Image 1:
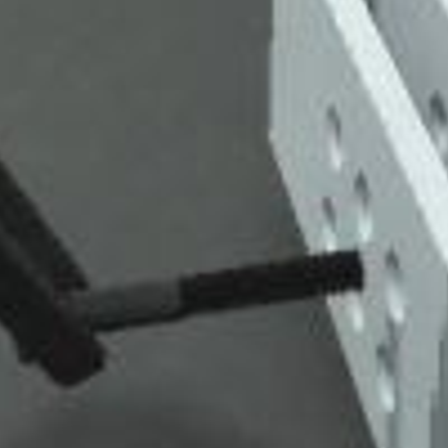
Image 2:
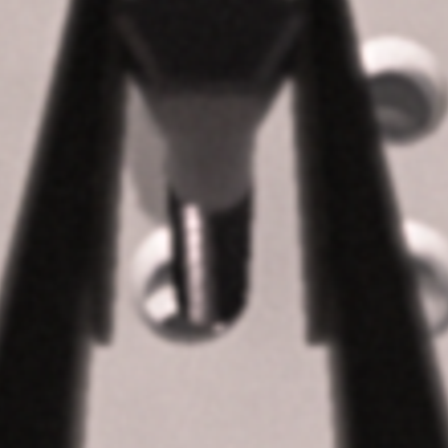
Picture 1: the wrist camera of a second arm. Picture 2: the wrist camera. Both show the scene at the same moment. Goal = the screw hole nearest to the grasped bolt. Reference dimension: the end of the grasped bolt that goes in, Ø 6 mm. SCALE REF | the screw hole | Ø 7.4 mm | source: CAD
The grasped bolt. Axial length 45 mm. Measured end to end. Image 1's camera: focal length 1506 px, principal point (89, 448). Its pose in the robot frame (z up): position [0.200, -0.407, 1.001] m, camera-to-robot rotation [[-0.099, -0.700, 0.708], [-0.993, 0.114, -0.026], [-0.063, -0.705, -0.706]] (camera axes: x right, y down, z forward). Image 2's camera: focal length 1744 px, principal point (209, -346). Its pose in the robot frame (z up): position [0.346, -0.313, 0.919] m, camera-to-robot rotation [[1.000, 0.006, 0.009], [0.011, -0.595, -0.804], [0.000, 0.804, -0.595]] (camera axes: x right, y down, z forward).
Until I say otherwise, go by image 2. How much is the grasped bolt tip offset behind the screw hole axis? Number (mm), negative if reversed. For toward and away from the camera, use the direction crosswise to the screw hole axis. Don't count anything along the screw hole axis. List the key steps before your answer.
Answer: Image 2: tip at (211, 293), screw hole at (189, 282)
Image 1: tip at (359, 268), screw hole at (394, 286)
Let g be the gap along the axis, d the offset away from image 2's camera, and s the offset to the right in image 2
s ≈ 1.7 mm
In image 2 it looks -0.8 mm out along the axis: 0.29 g + 0.96 d - 0.02 s = -0.8
In image 1 it looks 4.0 mm out along the axis: 0.97 g + 0.15 d + 0.19 s = 4.0
Solving: g = 4.1 mm, d = -2.0 mm
So: -2.0
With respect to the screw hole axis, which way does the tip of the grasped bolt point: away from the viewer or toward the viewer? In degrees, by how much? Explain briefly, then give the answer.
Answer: Tip at (211, 293)
30 mm back along its center line: (210, 124)
If it were straight, that would be at (211, 148)
The difference has a component of 23.6 px away from the viewer
At about 15.5 px/mm, that's 23.6 / 15.5 = 1.5 mm
Its back end leans asin(1.5 / 30) = 3° that way, so its tip points toward the viewer
So: toward, 3 degrees
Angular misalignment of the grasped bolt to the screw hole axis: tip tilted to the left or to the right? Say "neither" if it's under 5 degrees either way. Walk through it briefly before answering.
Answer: Tip at (211, 293)
30 mm back along its center line: (210, 124)
If it were straight, that would be at (211, 148)
The difference has a component of 1.0 px to the left
At about 16.01 px/mm, that's 1.0 / 16.01 = 0.1 mm
Its back end leans asin(0.1 / 30) = 0° that way
So: neither
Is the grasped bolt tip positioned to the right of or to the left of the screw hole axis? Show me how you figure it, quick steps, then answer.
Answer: Tip at (211, 293), screw hole at (189, 282)
Gap along the axis ≈ 4.2 mm
Pushed straight in, it lands at (211, 309)
Its miss has a component of 21.4 px to the right
Scale that way ≈ 12.78 px/mm
Offset = 21.4 / 12.78 = 1.7 mm
So: right
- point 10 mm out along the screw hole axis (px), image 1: (316, 295)
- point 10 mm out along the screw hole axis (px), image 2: (188, 241)
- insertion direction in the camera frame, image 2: [0.00, 0.60, 0.80]
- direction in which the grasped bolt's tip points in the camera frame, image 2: [0.00, 0.63, 0.77]
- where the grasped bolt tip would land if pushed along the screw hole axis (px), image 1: (392, 265)
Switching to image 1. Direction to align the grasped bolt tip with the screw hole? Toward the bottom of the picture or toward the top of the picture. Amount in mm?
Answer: down, 2.7 mm
